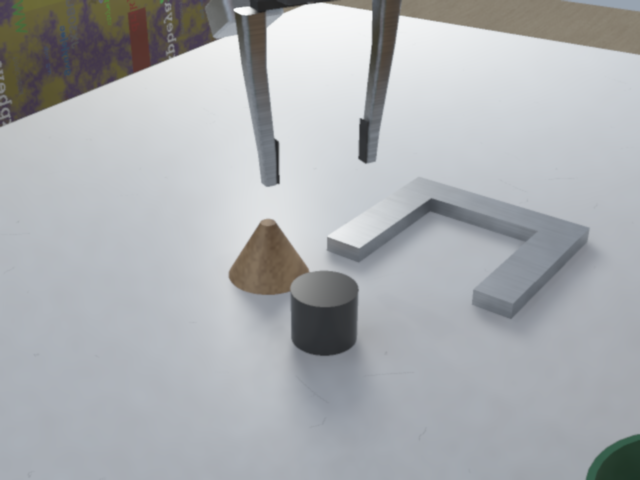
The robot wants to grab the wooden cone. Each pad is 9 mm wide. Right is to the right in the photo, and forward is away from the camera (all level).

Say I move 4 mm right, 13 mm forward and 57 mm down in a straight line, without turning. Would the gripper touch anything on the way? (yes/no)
no
